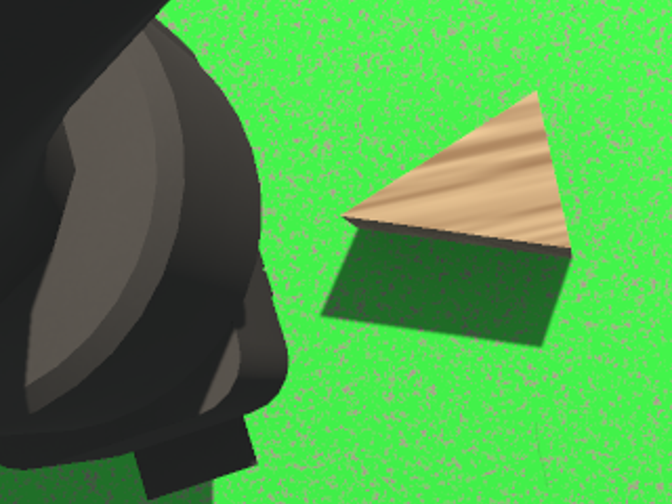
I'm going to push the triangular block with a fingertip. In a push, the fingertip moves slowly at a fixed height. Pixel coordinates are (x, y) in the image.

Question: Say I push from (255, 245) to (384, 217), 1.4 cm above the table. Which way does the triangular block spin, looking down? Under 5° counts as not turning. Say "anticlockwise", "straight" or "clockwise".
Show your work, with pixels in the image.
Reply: In the image, it goes mostly right.
The center of mass is at (486, 192).
The push's line passes through the center of mass.
Pushing right, through the center of mass, slides it with almost no turn.
Answer: straight
